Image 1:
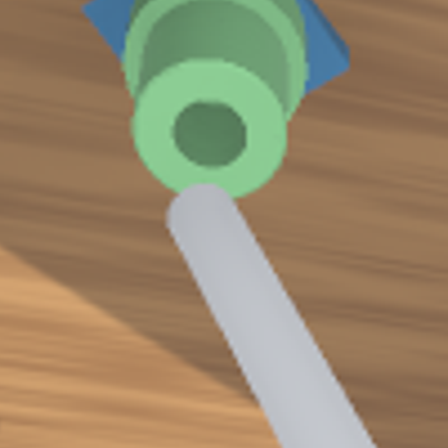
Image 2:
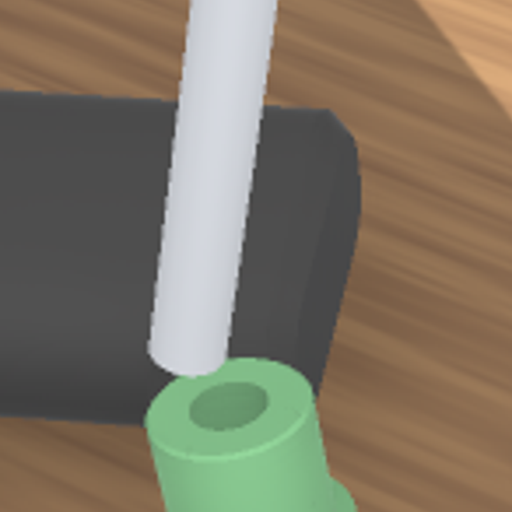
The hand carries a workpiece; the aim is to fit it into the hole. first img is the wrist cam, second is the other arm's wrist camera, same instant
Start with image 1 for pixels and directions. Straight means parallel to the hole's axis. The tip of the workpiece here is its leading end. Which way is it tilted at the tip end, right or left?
left
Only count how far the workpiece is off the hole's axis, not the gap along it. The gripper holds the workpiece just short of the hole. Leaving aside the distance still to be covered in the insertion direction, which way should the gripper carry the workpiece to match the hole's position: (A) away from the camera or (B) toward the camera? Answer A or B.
B
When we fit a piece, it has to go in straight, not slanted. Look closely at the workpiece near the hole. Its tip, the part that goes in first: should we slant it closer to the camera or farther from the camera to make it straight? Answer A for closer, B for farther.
A
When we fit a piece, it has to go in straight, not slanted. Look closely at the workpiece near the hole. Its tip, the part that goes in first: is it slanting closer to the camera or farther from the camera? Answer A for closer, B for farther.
B
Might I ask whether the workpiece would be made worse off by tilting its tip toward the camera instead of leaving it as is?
No
